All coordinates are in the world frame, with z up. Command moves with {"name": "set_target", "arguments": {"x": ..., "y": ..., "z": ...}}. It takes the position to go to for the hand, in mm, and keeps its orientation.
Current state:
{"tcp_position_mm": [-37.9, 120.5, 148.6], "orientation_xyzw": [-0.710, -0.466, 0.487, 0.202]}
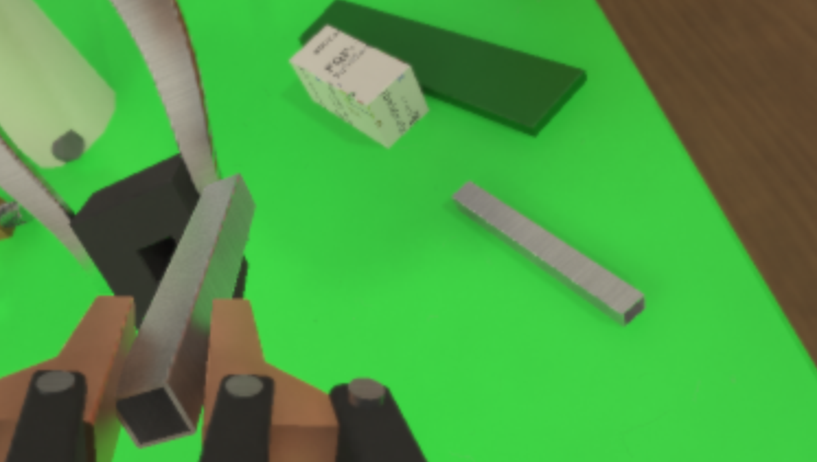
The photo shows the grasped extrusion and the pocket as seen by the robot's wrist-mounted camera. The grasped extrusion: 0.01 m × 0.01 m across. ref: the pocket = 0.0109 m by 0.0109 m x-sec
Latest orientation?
[-0.710, -0.466, 0.487, 0.202]

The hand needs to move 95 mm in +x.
{"name": "set_target", "arguments": {"x": 57.1, "y": 120.5, "z": 148.6}}
